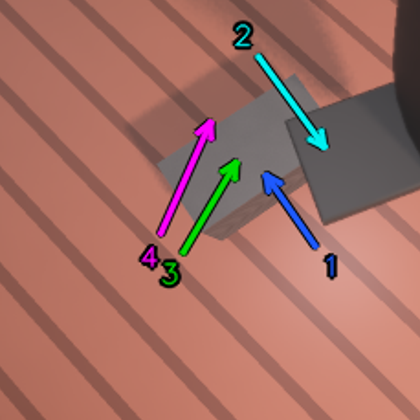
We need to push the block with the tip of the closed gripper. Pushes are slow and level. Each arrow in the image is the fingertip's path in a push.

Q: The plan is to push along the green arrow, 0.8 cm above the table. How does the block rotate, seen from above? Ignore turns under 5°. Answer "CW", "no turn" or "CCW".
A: CW
